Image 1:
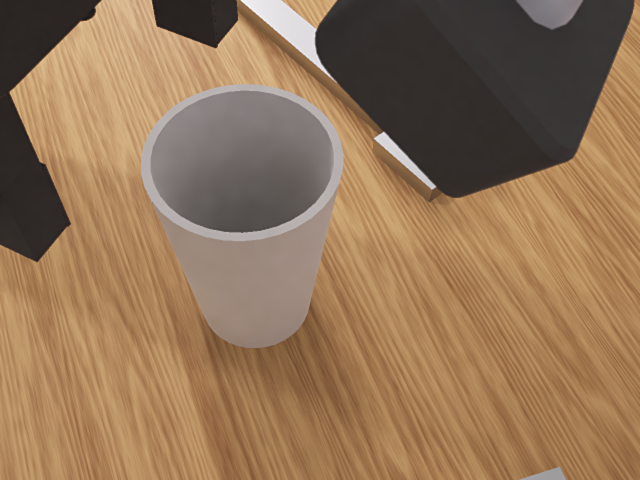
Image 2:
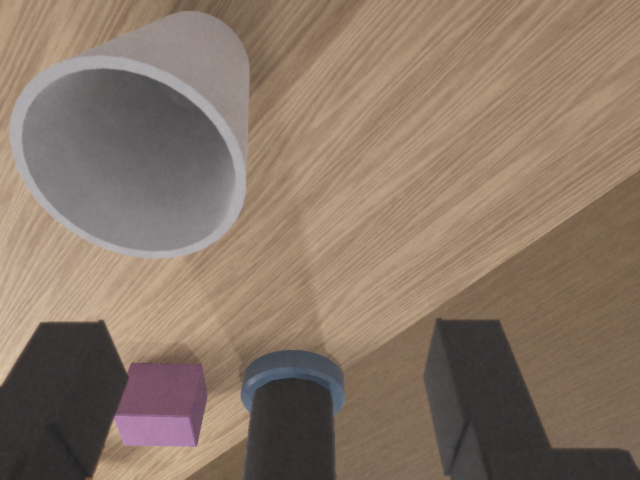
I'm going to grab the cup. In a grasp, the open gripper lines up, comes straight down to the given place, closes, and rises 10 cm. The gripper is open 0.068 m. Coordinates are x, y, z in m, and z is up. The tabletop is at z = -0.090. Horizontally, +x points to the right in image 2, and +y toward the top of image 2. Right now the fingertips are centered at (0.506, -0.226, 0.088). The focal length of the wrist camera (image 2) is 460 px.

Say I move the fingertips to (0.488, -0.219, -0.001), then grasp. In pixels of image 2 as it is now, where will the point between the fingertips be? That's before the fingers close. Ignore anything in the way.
(239, 138)

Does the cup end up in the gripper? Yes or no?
Yes

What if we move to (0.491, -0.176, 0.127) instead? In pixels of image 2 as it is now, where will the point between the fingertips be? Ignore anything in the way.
(23, 348)

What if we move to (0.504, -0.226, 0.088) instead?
(261, 349)

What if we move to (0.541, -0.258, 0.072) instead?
(402, 373)
